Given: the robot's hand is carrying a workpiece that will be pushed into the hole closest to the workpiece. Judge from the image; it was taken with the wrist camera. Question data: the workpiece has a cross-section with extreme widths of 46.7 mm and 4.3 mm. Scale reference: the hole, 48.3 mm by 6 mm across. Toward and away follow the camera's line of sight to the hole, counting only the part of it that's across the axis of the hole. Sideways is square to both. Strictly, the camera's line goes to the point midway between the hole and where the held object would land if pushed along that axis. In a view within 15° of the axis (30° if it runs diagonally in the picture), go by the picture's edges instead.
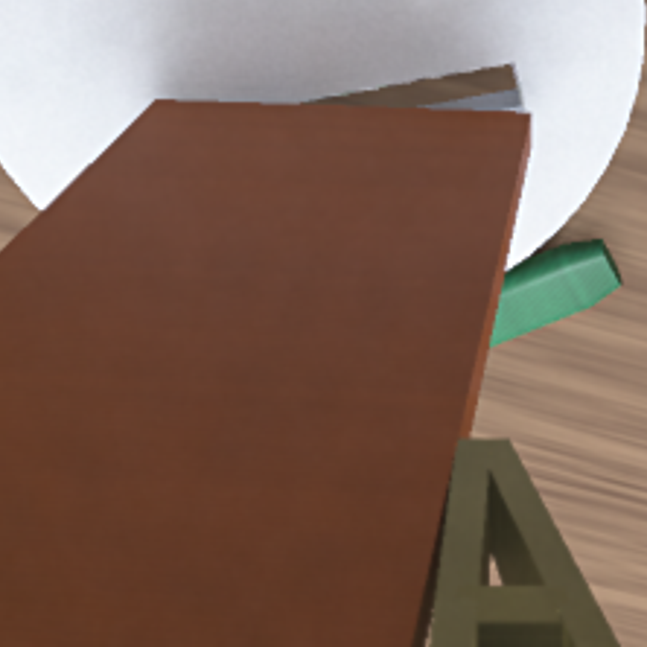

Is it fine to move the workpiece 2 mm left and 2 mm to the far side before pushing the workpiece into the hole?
Not yet. Swing the workpiece's rear end 5 degrees right, pivoting on its tip. Twist it 12 degrees counterclockwise, as seen from its rear end. Then make that move, and push it straight in.

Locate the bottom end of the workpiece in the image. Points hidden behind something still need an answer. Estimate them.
[342, 121]

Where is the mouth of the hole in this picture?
[327, 121]

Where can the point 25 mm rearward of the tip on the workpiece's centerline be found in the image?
[280, 224]

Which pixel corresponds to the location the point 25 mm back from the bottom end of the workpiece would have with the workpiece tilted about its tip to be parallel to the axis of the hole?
[300, 236]

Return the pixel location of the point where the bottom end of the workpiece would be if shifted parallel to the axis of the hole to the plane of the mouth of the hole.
[345, 113]
